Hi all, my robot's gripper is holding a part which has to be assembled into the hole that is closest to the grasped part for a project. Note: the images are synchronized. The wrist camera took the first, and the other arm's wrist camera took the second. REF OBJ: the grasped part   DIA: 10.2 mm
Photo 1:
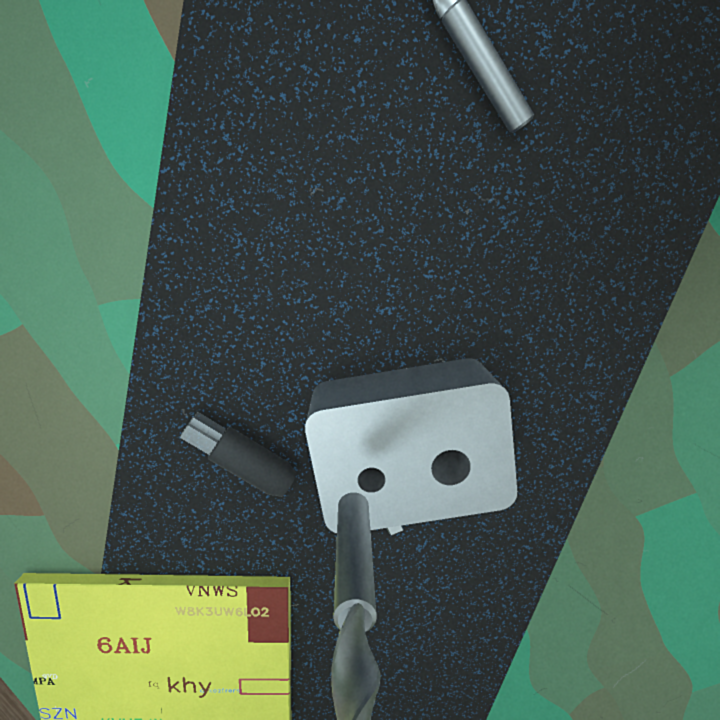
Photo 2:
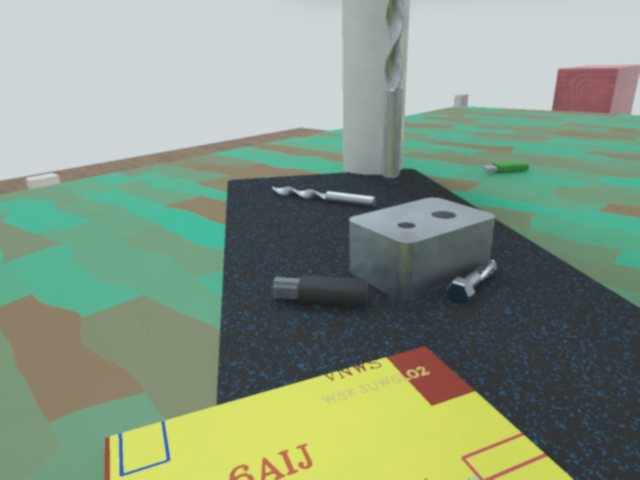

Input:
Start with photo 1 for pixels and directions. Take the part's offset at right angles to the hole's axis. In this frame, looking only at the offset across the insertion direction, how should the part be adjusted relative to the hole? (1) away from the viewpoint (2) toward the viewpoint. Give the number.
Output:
1
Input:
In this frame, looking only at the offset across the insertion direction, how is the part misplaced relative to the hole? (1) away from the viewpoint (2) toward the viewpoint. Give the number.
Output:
2
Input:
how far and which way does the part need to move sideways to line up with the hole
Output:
7 mm right
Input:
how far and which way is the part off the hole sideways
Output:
7 mm left
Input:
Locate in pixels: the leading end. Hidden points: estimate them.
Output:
[353, 504]
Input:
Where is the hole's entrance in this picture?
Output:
[371, 480]
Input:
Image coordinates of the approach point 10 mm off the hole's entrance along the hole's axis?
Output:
[372, 493]
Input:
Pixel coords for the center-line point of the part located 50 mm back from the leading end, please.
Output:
[355, 625]
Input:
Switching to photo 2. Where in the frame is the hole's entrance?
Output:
[406, 225]
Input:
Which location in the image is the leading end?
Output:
[390, 175]
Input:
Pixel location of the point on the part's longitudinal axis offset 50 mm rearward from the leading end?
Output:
[393, 85]
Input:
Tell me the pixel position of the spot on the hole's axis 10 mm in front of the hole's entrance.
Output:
[407, 209]
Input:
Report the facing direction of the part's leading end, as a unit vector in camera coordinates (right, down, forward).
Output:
[0.02, 0.93, 0.37]
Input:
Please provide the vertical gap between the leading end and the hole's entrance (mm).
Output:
29 mm
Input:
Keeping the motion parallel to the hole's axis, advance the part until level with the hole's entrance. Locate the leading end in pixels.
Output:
[388, 223]
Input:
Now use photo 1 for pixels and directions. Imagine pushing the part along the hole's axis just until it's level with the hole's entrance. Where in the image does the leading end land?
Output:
[353, 462]
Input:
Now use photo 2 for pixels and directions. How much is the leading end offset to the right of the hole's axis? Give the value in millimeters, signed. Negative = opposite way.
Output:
-11
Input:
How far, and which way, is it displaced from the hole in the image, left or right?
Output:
11 mm left
